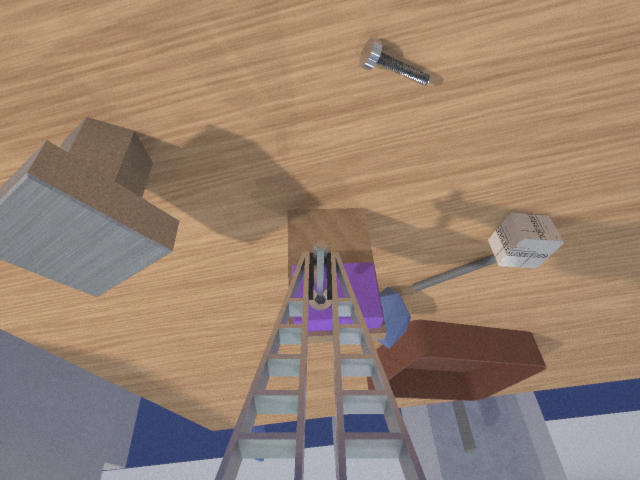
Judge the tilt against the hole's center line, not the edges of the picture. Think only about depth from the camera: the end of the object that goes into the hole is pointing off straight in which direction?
Away from the camera
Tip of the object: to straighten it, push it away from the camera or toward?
Toward
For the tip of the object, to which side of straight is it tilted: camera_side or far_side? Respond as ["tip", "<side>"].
["tip", "far_side"]
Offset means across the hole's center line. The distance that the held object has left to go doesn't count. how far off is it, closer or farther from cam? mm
closer, 0.9 mm
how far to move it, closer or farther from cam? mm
farther, 0.9 mm
